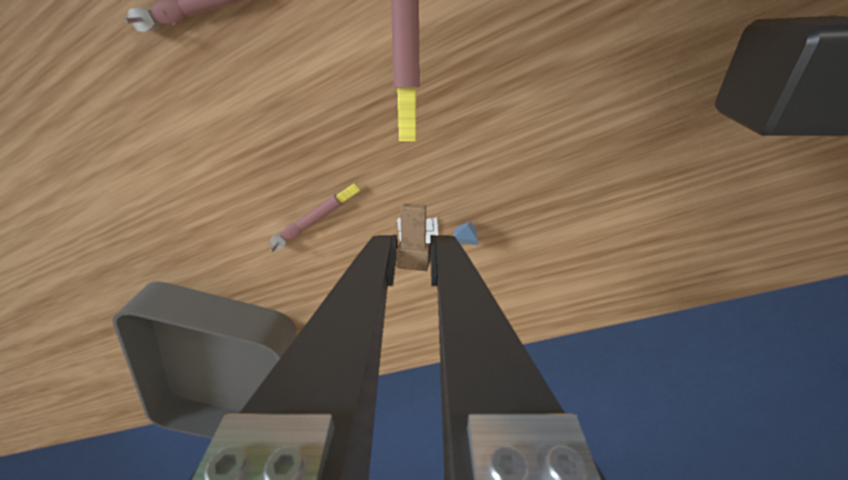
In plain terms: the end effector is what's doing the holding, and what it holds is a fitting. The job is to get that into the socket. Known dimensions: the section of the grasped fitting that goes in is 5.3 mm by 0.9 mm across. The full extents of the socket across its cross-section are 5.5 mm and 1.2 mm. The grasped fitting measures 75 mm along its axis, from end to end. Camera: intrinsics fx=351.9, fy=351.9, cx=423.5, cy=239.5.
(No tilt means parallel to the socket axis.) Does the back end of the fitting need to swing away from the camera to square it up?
No
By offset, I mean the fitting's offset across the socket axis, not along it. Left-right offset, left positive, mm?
1.7 mm
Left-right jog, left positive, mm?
-1.7 mm
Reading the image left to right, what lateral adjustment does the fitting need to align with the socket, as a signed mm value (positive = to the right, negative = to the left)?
+1.7 mm
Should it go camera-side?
No.
